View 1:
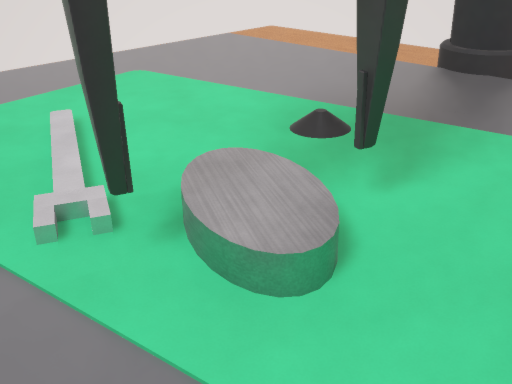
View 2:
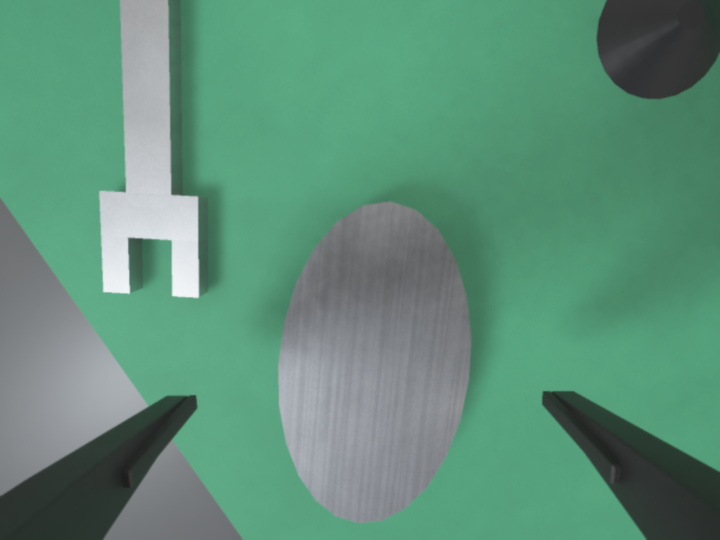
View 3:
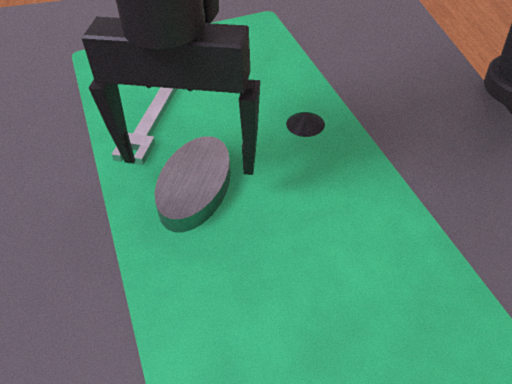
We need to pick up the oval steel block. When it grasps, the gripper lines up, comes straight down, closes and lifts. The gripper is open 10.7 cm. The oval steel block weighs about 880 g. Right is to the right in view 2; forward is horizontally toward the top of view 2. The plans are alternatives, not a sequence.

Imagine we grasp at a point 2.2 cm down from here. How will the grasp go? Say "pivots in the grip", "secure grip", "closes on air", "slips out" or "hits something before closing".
secure grip

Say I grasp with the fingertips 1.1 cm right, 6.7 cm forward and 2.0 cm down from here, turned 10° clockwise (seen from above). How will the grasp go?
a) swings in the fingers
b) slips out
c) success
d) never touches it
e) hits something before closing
d

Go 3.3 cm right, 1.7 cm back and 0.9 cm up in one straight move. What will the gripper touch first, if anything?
Nothing
